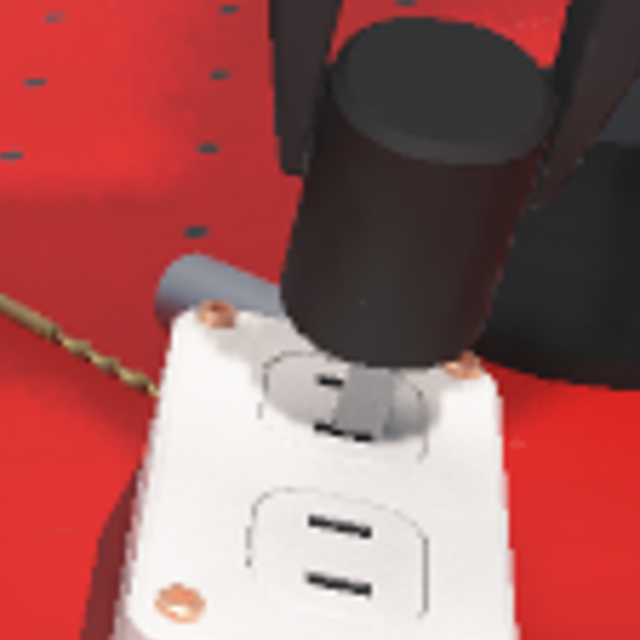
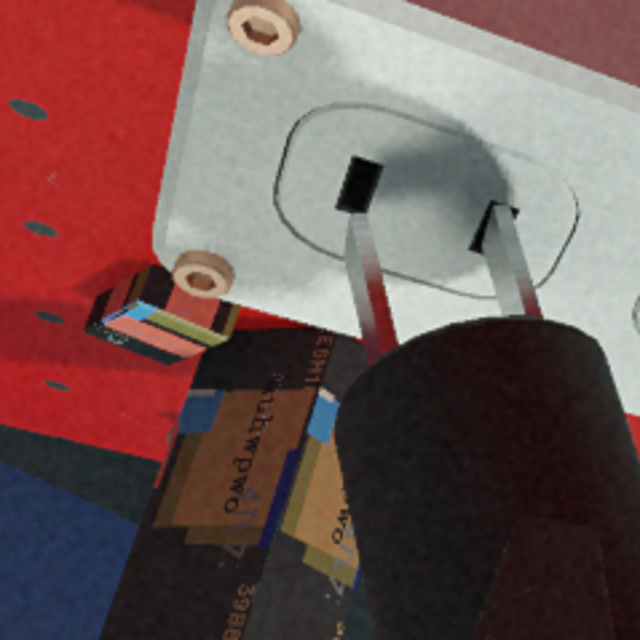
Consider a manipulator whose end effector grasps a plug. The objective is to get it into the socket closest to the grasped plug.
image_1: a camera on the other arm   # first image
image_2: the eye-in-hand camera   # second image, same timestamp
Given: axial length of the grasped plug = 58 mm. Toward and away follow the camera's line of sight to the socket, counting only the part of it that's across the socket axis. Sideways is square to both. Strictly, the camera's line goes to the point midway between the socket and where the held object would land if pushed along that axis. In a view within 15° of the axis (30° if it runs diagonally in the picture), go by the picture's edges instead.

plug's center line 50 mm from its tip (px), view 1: (432, 127)
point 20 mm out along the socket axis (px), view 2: (383, 376)
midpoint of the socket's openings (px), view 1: (344, 408)
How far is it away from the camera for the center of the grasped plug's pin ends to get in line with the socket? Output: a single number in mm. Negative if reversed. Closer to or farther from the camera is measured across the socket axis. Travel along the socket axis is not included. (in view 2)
0.7
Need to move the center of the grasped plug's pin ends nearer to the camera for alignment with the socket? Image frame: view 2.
no
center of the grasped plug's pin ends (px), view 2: (426, 227)
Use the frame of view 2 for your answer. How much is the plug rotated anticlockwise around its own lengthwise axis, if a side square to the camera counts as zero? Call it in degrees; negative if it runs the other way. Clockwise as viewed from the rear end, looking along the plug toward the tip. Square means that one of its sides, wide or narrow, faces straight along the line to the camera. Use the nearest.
-16
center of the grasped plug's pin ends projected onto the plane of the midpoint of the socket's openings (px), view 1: (349, 410)
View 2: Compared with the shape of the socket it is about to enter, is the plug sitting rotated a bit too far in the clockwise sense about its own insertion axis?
No
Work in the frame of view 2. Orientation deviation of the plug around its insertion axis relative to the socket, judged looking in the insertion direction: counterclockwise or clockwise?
counterclockwise
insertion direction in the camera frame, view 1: [-0.19, 0.88, 0.44]
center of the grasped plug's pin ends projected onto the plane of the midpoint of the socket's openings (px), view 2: (431, 204)
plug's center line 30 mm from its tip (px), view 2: (503, 516)
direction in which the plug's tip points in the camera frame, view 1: [-0.12, 0.64, 0.76]
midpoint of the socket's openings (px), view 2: (427, 209)
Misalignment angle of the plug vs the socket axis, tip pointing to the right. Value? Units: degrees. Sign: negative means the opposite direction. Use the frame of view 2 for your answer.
-23
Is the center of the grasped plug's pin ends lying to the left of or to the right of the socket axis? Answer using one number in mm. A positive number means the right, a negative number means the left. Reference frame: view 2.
0.3
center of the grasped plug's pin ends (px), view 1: (354, 390)
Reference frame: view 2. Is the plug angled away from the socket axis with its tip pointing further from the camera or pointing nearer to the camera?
nearer
